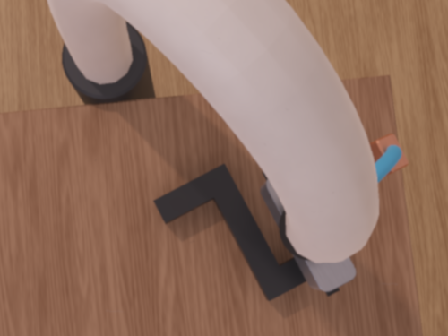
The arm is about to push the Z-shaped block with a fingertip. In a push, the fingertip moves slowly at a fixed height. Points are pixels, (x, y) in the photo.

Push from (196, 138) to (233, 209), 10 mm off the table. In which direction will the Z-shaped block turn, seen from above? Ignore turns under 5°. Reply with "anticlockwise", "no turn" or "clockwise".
no turn
